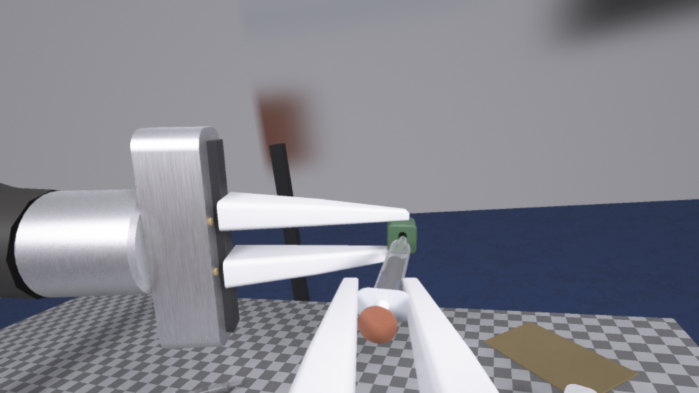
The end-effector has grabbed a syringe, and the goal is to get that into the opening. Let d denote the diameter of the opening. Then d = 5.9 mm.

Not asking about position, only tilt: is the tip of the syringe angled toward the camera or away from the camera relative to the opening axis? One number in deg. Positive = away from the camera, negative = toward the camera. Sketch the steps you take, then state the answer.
Tip at [402, 239]
50 mm back along its center line: [393, 271]
If it were straight, that would be at [407, 274]
The difference has a component of 3.9 px toward the camera
At about 1.89 px/mm, that's 3.9 / 1.89 = 2.1 mm
Its rear end leans asin(2.1 / 50) = 2° that way, so its tip points away from the camera
Final answer: 2
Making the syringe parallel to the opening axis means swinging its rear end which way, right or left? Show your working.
Tip at [402, 239]
50 mm back along its center line: [393, 271]
If it were straight, that would be at [407, 274]
The difference has a component of 13.8 px left
At about 2.04 px/mm, that's 13.8 / 2.04 = 6.8 mm
Its rear end leans asin(6.8 / 50) = 8° that way, so its tip points right
Final answer: right
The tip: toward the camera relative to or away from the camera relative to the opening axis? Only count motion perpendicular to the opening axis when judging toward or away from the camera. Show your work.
Tip at [402, 239], opening at [402, 236]
Gap along the axis ≈ 12.2 mm
Pushed straight in, it lands at [402, 233]
Its miss has a component of 3.0 px toward the camera
Scale that way ≈ 1.45 px/mm
Offset = 3.0 / 1.45 = 2.1 mm
Final answer: toward
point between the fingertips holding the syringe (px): [380, 282]
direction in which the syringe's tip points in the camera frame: [0.23, -0.20, 0.95]
